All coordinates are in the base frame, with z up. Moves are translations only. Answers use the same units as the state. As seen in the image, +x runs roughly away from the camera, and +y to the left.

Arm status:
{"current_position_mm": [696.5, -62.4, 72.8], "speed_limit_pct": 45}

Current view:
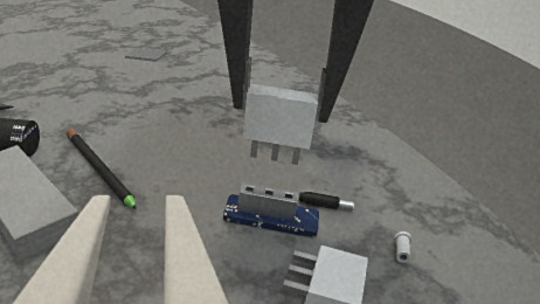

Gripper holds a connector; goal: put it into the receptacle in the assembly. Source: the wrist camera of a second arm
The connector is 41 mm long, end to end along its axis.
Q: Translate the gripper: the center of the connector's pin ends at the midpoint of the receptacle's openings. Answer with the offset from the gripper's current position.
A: [0.0, 0.0, -22.7]
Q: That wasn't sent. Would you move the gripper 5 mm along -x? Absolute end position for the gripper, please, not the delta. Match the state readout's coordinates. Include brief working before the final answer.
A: Now at [696.5, -62.4, 72.8]
Move by [-5.0, 0.0, 0.0]
x: 696.5 - 5.0 = 691.5
y: -62.4 + 0.0 = -62.4
z: 72.8 + 0.0 = 72.8
Answer: [691.5, -62.4, 72.8]
